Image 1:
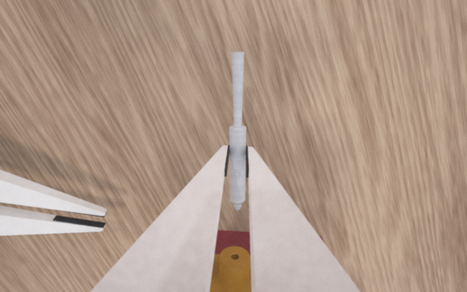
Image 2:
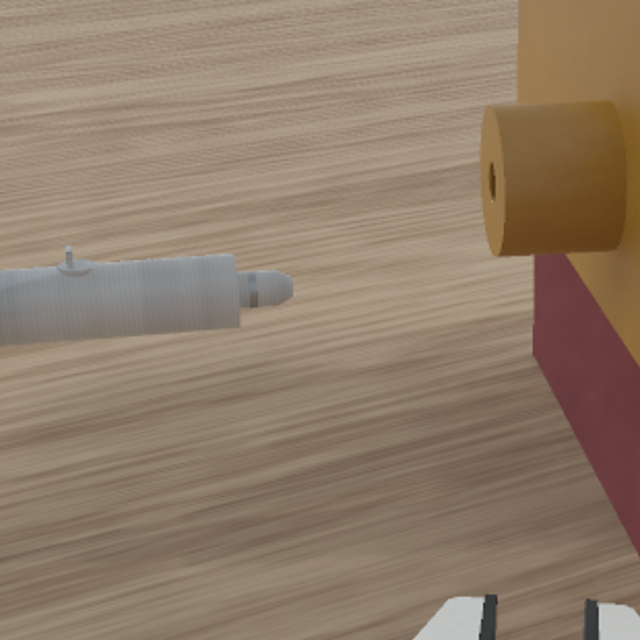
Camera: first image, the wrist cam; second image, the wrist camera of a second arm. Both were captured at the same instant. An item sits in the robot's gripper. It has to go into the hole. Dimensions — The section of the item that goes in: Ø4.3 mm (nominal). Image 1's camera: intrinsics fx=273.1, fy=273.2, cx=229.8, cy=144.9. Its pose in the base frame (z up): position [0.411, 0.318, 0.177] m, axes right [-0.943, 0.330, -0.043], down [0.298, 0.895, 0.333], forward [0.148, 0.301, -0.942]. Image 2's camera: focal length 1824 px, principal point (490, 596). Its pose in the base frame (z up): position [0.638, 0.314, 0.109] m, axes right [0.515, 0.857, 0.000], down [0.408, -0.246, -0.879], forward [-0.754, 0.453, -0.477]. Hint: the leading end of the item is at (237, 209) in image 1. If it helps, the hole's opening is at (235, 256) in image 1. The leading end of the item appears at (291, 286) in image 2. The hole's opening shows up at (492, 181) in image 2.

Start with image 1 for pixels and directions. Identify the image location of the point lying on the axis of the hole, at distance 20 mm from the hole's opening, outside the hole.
(236, 227)
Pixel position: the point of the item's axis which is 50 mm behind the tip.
(237, 128)
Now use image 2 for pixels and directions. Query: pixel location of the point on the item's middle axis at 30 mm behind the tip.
(39, 305)
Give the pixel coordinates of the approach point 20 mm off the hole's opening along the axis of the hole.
(326, 189)
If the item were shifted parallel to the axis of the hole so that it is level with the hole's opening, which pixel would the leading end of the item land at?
(491, 275)
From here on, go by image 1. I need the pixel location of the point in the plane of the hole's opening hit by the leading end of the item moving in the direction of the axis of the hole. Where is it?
(235, 243)
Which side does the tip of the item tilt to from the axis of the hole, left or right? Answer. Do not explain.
Right
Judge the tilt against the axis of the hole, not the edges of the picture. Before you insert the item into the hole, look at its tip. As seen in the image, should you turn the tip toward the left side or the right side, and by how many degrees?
The left side, 3 degrees
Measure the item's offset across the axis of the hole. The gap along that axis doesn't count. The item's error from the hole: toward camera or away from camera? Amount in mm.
Away from camera, 12 mm.
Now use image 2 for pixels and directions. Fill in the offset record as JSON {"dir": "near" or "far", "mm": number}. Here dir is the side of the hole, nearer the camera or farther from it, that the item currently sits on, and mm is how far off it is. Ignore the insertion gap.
{"dir": "far", "mm": 4}
